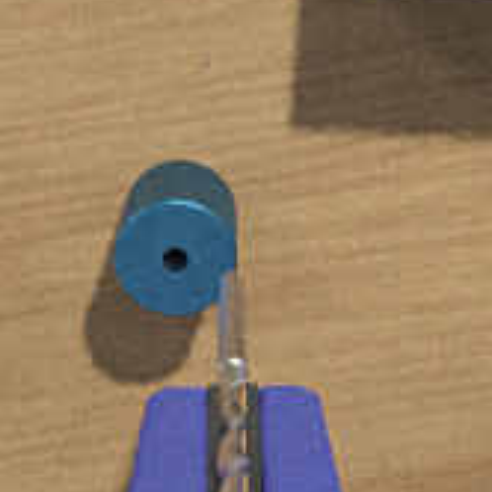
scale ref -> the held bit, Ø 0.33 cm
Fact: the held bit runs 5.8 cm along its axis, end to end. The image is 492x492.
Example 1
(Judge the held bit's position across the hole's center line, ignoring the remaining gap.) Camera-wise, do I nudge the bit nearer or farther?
farther
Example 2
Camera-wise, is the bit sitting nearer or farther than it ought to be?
nearer
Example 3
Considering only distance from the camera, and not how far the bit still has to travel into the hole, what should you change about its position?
Move it farther from the camera
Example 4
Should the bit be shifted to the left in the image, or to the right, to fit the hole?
It should be shifted to the left.
